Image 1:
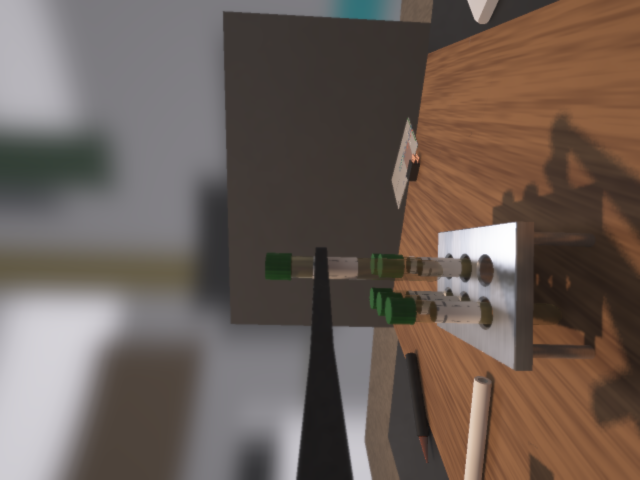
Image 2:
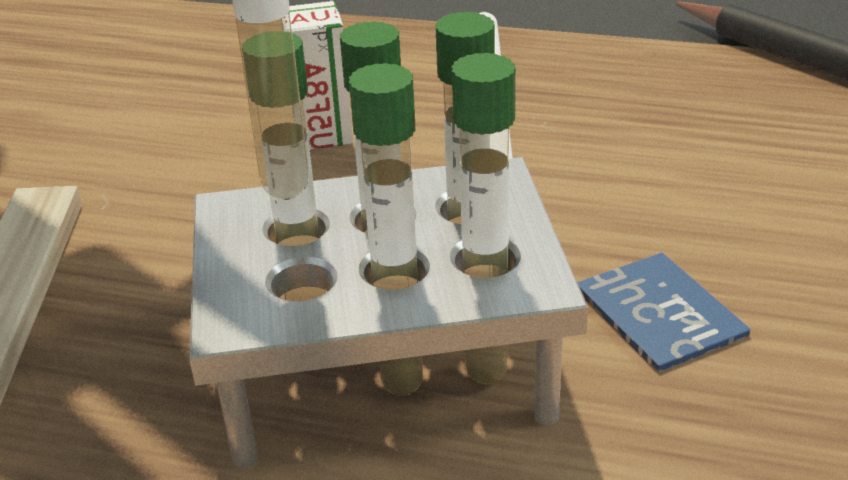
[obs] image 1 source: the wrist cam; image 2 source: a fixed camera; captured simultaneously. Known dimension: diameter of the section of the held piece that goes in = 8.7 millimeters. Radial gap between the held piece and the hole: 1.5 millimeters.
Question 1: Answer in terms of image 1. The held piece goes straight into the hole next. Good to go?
Yes. It's lined up and straight, so guide it straight in.
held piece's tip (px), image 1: (442, 271)
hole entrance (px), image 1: (484, 270)
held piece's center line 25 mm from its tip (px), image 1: (381, 269)
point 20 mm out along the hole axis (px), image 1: (437, 268)
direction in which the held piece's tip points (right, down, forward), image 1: [1.00, 0.03, 0.04]
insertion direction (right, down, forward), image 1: [1.00, 0.03, 0.04]
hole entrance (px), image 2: (301, 278)
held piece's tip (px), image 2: (286, 195)
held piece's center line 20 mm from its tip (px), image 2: (273, 96)
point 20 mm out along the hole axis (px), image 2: (289, 189)
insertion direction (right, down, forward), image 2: [0.04, 0.81, 0.58]
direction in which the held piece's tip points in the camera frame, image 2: [0.04, 0.81, 0.58]
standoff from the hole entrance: 18.2 mm
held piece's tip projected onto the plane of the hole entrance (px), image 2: (297, 276)
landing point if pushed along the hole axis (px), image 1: (485, 272)
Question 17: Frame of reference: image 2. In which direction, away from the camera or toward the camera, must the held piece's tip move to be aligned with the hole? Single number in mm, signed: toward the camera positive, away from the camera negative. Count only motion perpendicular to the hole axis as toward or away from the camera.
0.8
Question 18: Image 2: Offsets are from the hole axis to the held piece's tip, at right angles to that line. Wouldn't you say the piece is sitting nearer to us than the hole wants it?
No
